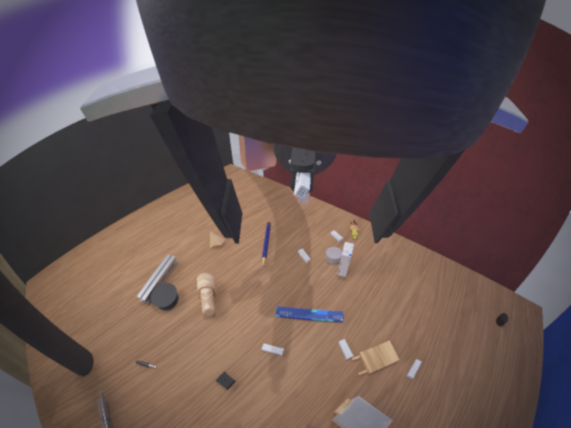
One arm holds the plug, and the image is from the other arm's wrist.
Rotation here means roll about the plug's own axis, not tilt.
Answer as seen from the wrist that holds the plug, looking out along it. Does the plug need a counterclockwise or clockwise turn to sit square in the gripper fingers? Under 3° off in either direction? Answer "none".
clockwise

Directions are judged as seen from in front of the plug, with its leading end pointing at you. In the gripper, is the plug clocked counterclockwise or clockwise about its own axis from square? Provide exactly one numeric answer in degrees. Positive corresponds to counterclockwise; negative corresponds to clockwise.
-28.6

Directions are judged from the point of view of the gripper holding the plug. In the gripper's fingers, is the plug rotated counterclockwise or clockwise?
counterclockwise

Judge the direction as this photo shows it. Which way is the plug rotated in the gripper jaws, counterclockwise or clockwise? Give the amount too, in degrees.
clockwise, 28.6°
